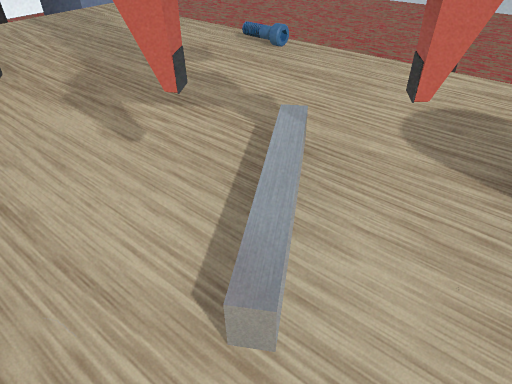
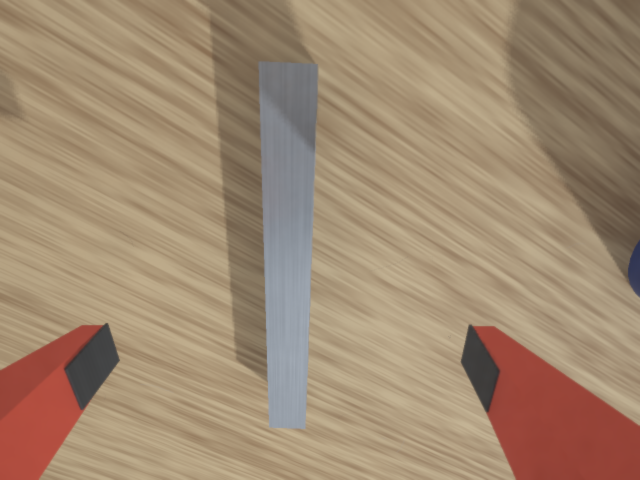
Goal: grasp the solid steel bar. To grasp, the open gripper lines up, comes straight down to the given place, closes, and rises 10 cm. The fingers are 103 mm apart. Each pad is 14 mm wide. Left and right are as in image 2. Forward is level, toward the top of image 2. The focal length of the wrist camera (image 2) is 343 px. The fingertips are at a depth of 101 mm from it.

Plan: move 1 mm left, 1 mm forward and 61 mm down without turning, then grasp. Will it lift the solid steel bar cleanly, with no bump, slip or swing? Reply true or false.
true

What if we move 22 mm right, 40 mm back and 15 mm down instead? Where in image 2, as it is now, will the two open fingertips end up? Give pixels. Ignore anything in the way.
[218, 398] and [489, 399]

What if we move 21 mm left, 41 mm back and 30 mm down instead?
[128, 369] and [370, 371]
